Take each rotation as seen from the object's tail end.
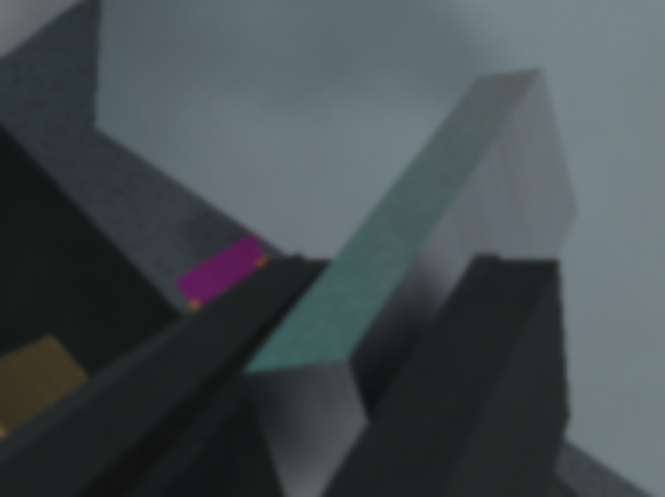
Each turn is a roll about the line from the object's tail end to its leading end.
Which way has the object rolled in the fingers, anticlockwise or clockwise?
anticlockwise
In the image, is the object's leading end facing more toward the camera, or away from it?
away
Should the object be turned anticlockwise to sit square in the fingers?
no
